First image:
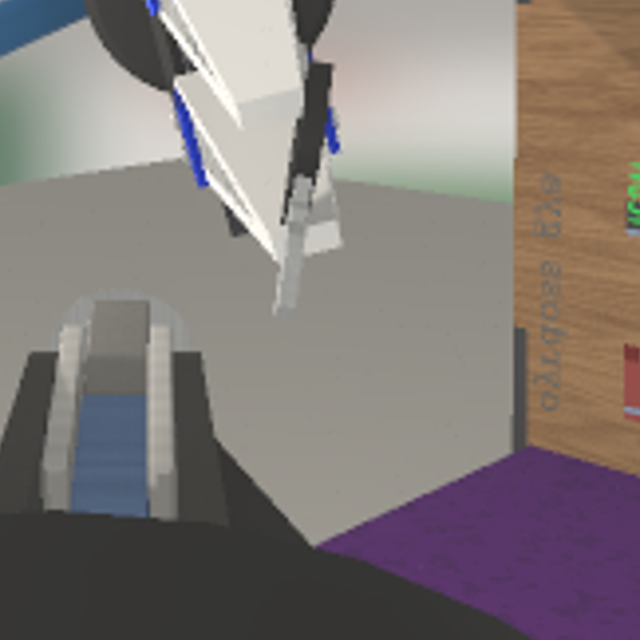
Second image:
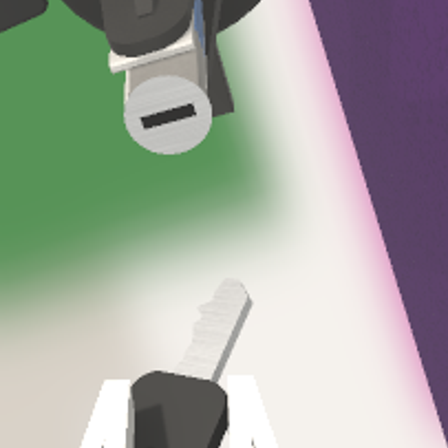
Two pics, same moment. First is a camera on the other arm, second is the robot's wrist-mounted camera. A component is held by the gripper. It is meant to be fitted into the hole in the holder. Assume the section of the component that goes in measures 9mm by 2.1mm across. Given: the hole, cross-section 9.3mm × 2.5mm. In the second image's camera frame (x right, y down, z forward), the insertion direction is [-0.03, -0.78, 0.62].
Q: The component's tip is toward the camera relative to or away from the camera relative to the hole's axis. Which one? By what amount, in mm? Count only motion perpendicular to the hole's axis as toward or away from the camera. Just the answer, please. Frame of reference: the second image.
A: Away, 17.0 mm
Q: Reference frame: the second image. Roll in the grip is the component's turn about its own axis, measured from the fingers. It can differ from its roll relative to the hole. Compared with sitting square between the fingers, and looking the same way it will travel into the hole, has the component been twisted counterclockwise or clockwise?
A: counterclockwise
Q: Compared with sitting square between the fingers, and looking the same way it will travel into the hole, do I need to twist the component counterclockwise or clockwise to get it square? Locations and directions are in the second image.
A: clockwise
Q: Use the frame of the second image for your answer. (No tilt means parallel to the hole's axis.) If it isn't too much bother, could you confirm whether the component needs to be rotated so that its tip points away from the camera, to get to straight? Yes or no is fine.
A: Yes
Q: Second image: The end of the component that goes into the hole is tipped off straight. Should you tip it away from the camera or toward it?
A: away
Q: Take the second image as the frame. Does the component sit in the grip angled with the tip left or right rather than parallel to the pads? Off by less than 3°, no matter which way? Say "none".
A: Right
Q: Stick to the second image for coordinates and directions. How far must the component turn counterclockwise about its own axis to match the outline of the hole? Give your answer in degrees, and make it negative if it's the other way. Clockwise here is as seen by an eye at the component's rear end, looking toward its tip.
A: -8
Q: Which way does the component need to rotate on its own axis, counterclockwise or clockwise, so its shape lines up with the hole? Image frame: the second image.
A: Clockwise
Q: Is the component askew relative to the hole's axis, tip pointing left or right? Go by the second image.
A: Right
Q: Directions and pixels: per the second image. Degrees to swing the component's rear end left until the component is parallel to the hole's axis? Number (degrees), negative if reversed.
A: -25
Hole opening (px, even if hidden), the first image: (121, 357)
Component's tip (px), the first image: (285, 313)
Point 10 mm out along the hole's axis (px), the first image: (123, 317)
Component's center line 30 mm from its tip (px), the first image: (307, 136)
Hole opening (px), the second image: (168, 116)
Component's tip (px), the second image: (234, 282)
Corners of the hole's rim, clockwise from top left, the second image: (139, 117), (192, 102), (196, 115), (144, 129)
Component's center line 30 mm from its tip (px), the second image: (162, 439)
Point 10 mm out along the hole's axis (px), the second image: (168, 151)
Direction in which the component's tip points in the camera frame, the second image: [0.39, -0.87, 0.30]
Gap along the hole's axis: 23.3 mm
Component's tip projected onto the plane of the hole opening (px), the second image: (227, 195)
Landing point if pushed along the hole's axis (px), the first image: (307, 406)
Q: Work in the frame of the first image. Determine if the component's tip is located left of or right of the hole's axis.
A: Right
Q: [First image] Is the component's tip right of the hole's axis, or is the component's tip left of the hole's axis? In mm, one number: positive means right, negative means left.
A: 18.3
